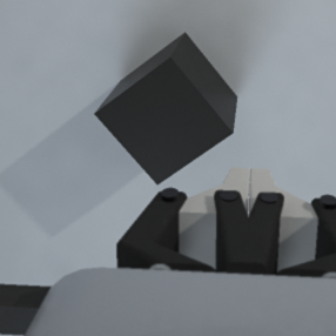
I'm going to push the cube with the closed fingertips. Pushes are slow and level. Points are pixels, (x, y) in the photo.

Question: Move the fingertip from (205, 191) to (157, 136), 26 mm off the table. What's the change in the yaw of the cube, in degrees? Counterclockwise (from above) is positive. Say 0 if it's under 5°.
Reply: -33
